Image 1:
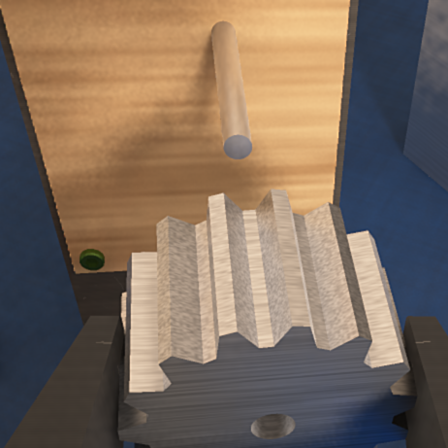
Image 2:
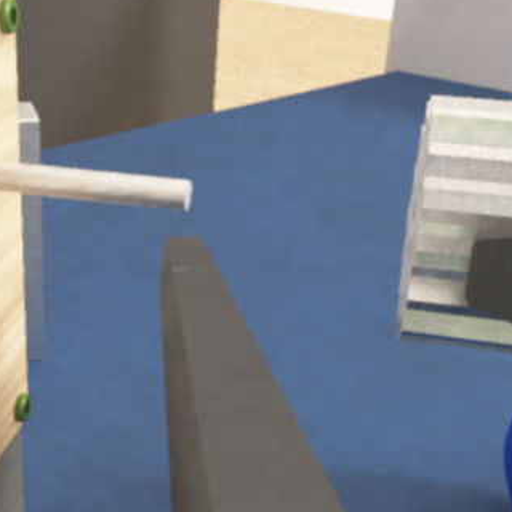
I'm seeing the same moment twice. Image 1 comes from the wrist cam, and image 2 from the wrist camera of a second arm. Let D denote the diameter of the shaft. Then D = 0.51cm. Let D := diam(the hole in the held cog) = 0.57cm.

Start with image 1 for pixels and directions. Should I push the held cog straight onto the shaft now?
Yes. It's lined up and straight, so slide it straight on.
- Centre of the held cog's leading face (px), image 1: (256, 294)
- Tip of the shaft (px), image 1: (237, 147)
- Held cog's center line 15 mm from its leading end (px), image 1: (266, 375)
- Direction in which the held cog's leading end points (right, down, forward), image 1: [-0.15, -0.78, 0.61]
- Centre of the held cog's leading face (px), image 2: (413, 219)
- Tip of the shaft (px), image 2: (187, 195)
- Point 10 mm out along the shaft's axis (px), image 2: (247, 202)
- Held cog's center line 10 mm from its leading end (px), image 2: (479, 225)
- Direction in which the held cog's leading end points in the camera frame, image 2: [-0.97, -0.13, 0.21]
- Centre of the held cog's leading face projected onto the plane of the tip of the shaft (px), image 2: (187, 195)
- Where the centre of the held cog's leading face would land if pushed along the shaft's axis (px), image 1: (238, 146)
